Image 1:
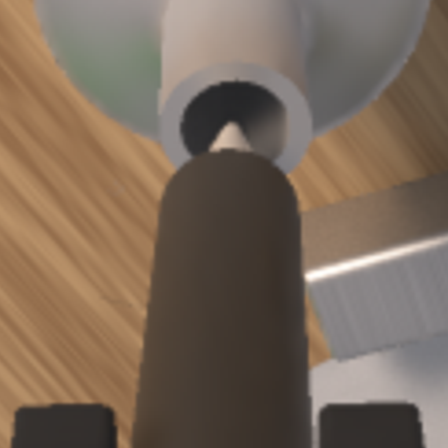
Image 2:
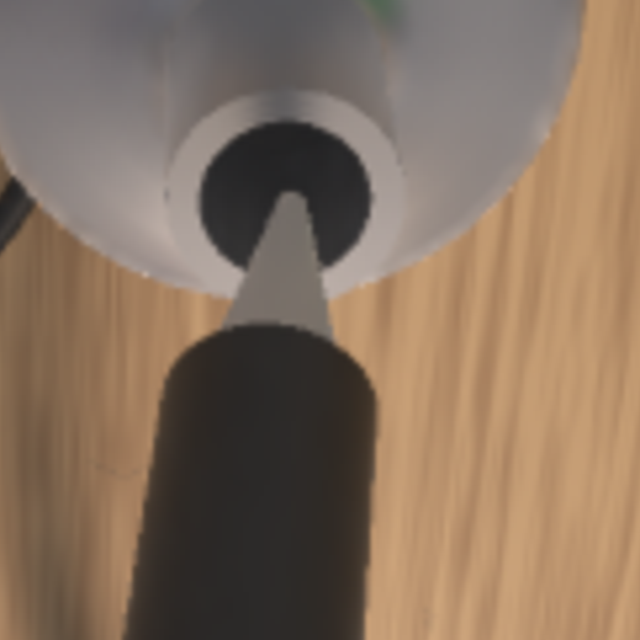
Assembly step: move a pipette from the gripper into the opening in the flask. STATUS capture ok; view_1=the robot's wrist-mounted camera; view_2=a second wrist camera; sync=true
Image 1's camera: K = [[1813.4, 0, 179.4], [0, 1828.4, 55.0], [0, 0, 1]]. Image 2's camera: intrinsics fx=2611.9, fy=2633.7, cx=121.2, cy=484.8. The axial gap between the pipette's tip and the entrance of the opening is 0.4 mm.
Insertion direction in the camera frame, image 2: [0.02, -0.52, 0.85]
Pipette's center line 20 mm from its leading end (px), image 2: (273, 369)
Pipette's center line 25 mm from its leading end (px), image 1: (229, 216)
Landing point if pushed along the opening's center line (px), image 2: (291, 201)
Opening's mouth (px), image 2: (285, 201)
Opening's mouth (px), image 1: (235, 128)
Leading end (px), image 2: (292, 203)
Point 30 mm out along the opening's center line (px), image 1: (239, 281)
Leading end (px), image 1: (231, 132)
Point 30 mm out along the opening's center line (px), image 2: (299, 397)
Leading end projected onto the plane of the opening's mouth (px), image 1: (231, 130)
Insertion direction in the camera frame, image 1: [0.01, -0.49, 0.87]
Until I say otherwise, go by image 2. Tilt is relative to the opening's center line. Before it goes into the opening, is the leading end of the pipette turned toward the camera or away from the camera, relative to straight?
toward
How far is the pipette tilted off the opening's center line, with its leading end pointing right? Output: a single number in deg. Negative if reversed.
6.3
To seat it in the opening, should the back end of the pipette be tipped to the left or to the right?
right
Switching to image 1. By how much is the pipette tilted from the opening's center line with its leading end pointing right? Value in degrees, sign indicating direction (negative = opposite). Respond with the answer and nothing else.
1.1
